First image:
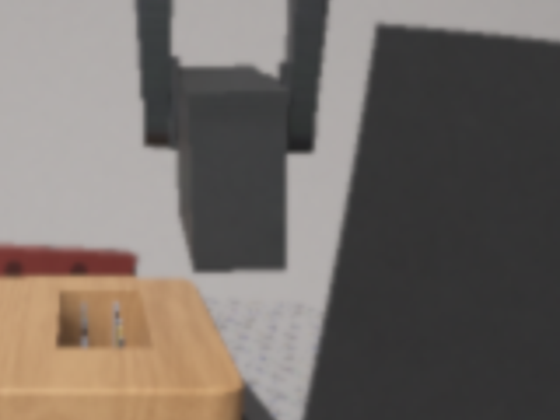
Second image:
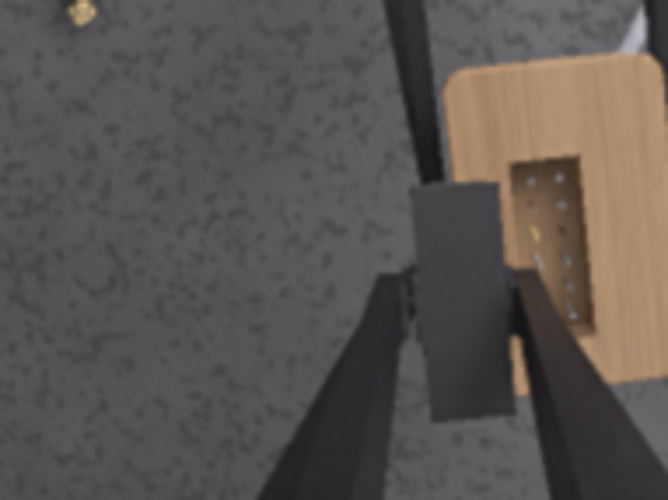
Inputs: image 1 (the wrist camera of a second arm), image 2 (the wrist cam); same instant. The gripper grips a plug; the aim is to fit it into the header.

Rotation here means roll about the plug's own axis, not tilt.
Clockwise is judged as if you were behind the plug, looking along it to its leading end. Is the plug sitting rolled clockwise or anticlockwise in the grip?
Anticlockwise
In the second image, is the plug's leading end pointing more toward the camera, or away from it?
Away
